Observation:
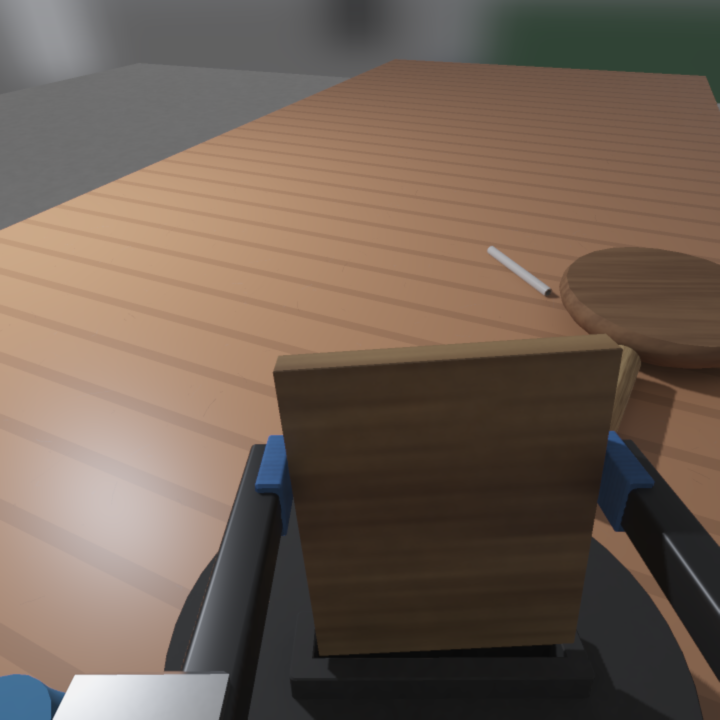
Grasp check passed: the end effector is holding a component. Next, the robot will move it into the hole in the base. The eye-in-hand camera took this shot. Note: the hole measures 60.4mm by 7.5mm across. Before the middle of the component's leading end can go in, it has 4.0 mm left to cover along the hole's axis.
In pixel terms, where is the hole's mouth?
[437, 642]

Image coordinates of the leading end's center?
[443, 637]

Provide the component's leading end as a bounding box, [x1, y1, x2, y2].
[319, 618, 573, 656]

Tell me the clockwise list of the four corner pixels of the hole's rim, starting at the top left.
[316, 629], [555, 627], [565, 656], [313, 657]

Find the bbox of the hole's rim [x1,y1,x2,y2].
[313, 627, 565, 657]

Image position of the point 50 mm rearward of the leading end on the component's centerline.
[443, 469]

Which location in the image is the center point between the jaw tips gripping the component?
[440, 456]

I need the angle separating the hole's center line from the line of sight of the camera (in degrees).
36°

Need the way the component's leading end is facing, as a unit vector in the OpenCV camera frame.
[0.07, 0.90, 0.44]

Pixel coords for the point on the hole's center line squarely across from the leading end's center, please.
[438, 631]

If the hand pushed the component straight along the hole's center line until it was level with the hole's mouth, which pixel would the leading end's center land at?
[442, 648]

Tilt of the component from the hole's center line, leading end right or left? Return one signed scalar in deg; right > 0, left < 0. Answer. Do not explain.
+3

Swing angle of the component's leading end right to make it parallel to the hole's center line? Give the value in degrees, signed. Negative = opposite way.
-3

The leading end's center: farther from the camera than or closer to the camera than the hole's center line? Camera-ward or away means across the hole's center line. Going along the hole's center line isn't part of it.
closer

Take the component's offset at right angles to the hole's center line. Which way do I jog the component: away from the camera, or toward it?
away

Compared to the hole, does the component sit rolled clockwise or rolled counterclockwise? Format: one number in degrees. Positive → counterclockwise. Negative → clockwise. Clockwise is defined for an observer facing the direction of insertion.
0
